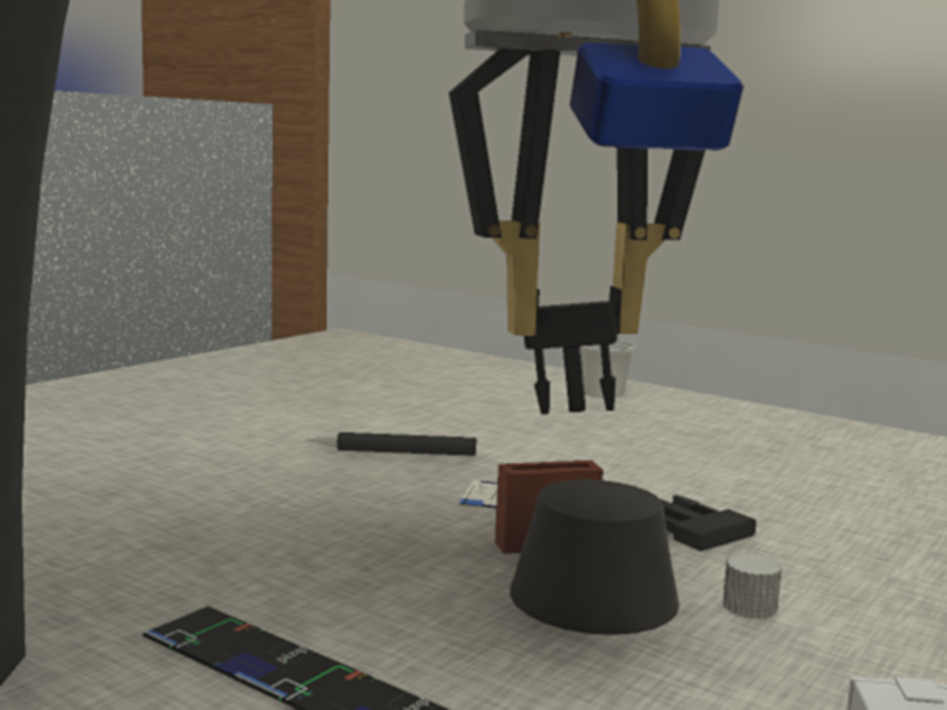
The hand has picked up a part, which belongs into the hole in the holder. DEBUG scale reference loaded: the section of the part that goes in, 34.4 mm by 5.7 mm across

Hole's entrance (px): (550, 466)
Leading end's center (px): (577, 410)
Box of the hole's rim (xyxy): [509, 462, 591, 470]
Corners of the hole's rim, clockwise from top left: (509, 465), (586, 462), (591, 467), (514, 470)
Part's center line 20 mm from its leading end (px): (573, 365)
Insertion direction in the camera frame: [-0.04, 0.98, 0.20]
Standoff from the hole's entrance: 26.2 mm
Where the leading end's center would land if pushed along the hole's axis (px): (574, 470)
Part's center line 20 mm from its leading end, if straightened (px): (580, 364)

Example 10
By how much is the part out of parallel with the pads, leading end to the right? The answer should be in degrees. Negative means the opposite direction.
9

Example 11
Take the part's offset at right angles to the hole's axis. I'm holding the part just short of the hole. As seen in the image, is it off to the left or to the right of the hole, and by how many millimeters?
To the right, 10.0 mm

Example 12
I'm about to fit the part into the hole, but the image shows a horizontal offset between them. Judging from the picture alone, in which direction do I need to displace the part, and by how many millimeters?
Left, 10.0 mm.

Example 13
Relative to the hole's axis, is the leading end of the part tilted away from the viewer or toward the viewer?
Away

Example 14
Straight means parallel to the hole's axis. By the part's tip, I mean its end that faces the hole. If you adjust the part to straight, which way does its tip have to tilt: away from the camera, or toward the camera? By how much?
Toward the camera, 3 degrees

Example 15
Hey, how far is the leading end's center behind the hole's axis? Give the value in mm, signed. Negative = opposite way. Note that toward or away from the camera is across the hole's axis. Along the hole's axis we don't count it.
-3.3

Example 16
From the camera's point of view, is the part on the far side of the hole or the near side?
The near side

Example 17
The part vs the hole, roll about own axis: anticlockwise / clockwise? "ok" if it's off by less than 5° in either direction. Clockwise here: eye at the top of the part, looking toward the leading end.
Clockwise

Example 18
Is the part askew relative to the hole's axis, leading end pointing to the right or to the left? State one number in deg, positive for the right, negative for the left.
9

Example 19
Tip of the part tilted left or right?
Right

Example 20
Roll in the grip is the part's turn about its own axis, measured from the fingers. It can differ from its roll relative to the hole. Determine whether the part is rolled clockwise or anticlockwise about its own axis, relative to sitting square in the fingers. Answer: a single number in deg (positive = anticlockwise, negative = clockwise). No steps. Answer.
-26
